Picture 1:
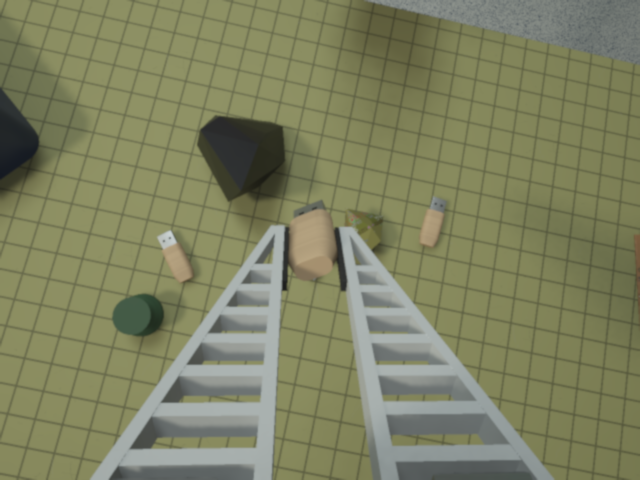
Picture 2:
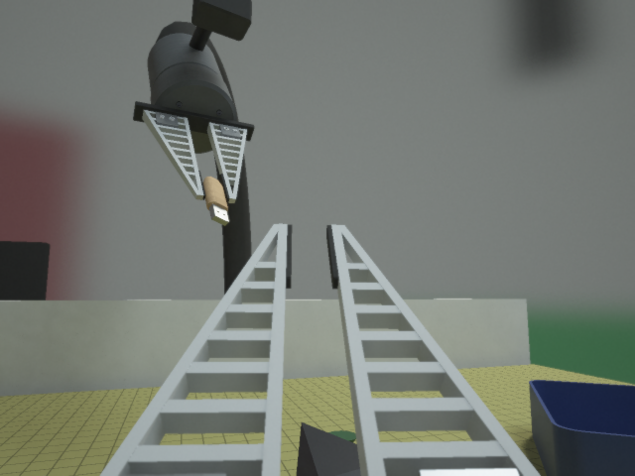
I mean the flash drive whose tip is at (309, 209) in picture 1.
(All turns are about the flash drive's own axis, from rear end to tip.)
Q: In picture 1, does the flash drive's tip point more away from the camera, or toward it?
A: Away
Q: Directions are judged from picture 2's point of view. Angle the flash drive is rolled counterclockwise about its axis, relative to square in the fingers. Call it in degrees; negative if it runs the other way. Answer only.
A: -25
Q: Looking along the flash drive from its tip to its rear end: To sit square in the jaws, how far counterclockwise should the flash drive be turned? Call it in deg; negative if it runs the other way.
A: 25
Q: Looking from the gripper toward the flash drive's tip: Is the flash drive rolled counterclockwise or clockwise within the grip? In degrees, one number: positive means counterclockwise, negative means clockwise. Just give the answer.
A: 25
